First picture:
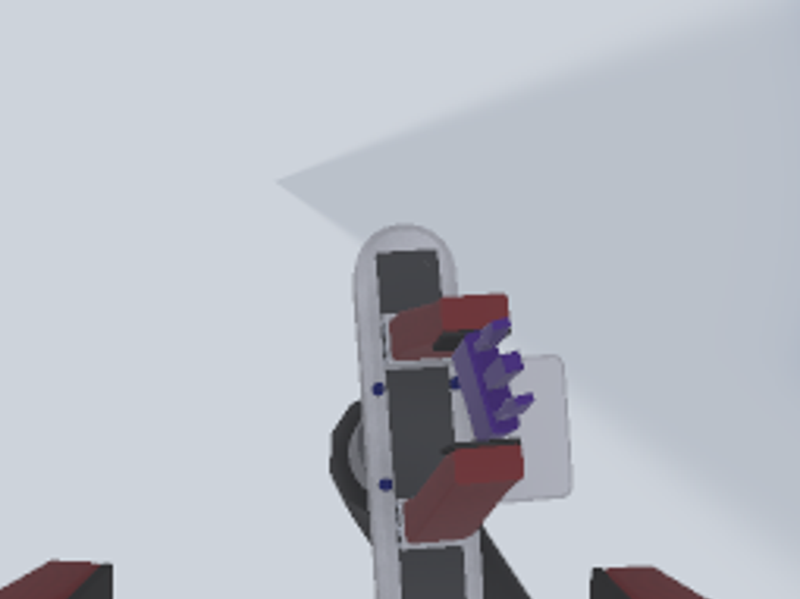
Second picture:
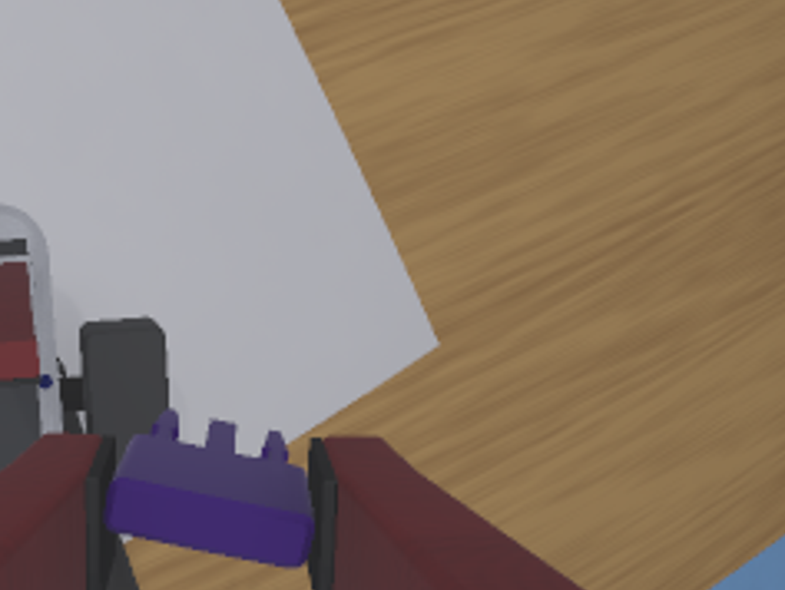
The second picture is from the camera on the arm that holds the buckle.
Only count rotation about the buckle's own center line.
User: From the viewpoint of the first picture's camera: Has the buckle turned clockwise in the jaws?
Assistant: no
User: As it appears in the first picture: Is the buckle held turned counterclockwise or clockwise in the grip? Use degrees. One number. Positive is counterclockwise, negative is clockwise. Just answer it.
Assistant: 11
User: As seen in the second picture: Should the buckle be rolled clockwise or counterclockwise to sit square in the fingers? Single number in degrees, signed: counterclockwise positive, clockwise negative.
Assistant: 11
